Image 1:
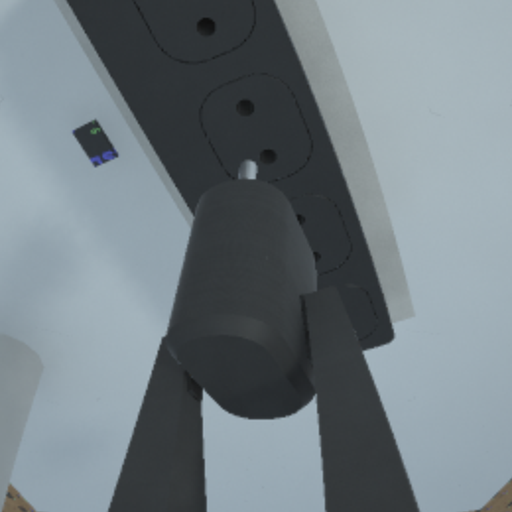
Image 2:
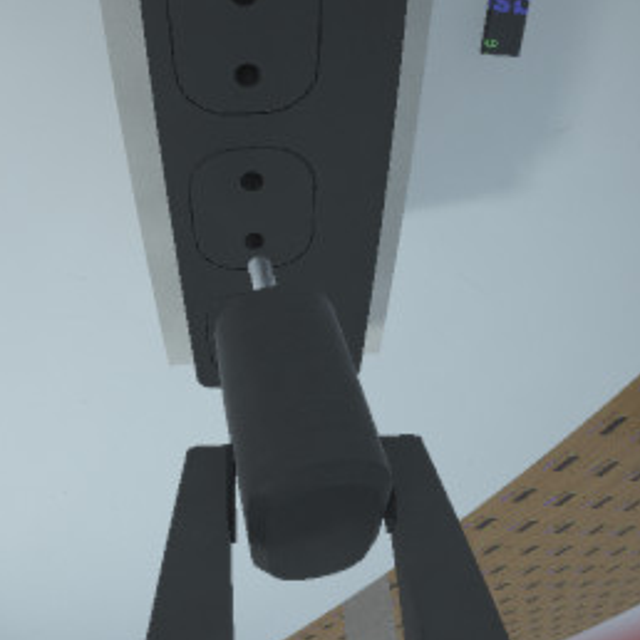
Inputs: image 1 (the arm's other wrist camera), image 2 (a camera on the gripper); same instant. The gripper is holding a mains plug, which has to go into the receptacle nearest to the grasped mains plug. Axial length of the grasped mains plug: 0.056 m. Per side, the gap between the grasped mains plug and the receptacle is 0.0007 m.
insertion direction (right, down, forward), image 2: [-0.06, -0.78, 0.62]
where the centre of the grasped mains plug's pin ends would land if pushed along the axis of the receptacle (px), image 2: (252, 207)
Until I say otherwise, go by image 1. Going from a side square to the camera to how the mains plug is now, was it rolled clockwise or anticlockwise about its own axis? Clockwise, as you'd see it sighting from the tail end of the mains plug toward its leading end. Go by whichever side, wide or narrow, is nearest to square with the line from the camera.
anticlockwise
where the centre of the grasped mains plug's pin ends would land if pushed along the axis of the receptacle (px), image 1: (259, 137)
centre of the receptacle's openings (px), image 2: (253, 212)
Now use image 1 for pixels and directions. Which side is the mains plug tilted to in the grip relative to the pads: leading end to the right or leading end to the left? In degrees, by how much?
right, 7°
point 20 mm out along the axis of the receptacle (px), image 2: (257, 265)
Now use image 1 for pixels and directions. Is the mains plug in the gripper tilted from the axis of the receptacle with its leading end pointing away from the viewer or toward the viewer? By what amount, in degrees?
toward, 5°
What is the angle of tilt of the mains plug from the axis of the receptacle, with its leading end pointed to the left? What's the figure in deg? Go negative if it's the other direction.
-5
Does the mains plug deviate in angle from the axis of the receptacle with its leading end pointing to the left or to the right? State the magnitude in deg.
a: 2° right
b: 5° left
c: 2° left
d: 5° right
d
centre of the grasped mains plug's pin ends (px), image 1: (262, 193)
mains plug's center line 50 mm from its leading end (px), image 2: (312, 504)
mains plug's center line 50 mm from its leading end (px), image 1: (246, 355)
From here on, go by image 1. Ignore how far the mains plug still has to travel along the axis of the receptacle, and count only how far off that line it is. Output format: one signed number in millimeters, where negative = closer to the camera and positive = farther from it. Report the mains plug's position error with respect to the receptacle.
2
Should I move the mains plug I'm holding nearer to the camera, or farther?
I should move it nearer.
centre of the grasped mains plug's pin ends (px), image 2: (260, 298)
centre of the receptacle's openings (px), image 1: (257, 132)
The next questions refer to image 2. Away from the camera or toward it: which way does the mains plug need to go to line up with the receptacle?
away
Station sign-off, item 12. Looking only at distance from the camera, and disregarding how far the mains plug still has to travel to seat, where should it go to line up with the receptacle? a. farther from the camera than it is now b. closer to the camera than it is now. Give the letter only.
a
